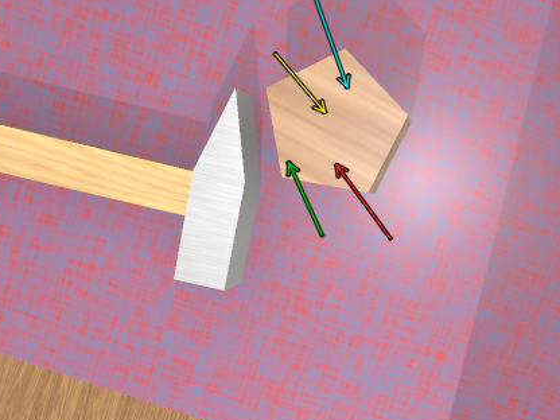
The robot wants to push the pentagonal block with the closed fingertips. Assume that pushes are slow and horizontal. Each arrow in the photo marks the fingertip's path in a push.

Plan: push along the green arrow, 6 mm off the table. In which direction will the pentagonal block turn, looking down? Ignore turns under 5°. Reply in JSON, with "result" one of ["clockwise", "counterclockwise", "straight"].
{"result": "clockwise"}
